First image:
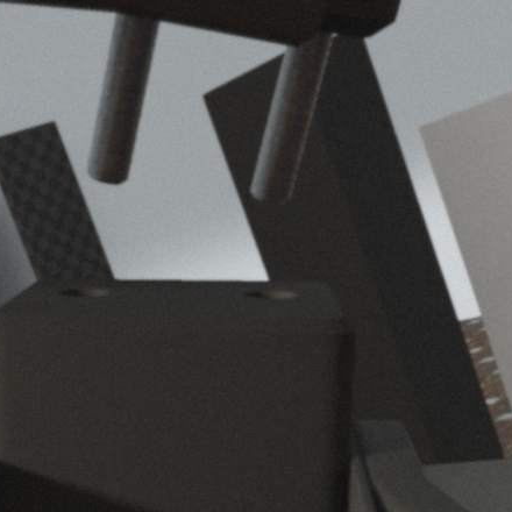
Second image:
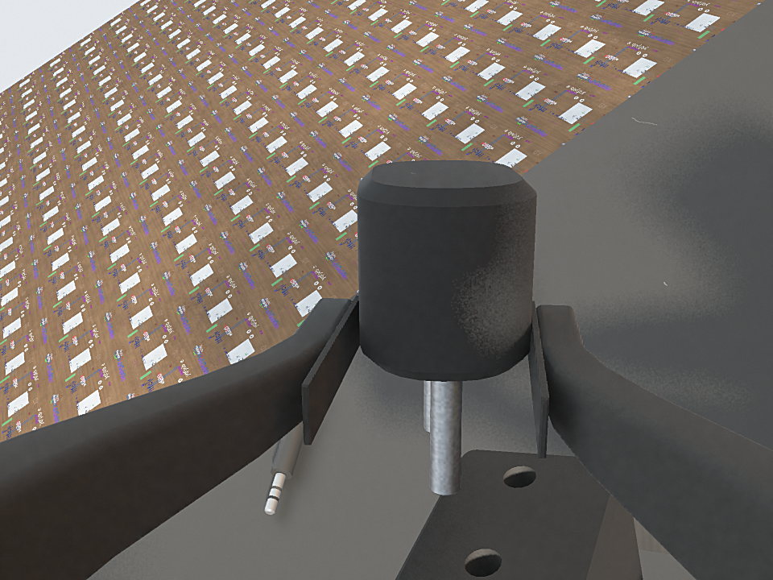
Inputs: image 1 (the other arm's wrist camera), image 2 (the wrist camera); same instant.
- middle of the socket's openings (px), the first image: [176, 293]
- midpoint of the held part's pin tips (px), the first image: [189, 190]
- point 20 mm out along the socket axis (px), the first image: [177, 87]
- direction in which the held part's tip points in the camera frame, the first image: [-0.19, 0.89, 0.41]
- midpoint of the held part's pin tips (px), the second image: [440, 457]
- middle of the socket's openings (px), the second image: [502, 517]
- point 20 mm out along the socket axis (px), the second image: [476, 408]
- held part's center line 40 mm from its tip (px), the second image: [443, 200]
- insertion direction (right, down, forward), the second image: [0.24, 0.89, 0.39]
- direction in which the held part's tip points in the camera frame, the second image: [0.01, 0.96, 0.28]
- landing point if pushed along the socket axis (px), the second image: [454, 507]
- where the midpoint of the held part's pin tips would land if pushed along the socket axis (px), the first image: [188, 283]
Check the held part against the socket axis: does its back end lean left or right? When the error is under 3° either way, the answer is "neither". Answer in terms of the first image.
right
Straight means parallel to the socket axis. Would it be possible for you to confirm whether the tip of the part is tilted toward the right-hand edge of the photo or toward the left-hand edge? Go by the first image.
It is tilted toward the left-hand edge.
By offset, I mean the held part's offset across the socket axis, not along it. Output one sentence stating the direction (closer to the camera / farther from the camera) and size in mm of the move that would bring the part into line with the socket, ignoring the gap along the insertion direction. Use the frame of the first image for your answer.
Move it 8 mm closer to the camera.
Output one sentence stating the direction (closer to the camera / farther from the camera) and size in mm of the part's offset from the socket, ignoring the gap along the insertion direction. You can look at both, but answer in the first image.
The part is 8 mm farther from the camera.
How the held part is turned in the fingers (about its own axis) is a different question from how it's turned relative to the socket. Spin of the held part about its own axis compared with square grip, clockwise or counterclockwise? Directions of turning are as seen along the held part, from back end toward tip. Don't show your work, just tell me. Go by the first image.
counterclockwise
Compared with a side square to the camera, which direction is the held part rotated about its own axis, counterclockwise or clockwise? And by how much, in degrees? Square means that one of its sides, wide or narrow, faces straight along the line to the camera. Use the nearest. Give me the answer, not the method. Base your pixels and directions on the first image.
counterclockwise, 24.8°
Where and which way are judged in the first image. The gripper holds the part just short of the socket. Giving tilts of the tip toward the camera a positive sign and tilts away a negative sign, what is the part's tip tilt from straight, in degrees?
-9.9°
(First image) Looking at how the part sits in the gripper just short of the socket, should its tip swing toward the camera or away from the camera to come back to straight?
Its tip should swing 9.9° toward the camera.
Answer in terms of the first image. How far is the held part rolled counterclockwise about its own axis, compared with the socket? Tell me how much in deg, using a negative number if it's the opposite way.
26.0
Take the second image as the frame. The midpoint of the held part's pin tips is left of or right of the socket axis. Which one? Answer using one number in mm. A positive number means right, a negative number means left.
-7
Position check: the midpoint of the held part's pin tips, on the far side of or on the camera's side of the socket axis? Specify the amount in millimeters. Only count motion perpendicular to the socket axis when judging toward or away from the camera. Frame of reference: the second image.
far side, 5 mm
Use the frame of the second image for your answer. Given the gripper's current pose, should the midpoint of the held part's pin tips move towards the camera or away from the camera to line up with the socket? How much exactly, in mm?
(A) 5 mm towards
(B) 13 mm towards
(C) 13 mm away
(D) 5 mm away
A
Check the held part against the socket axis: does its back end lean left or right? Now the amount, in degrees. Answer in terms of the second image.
right, 14.0°
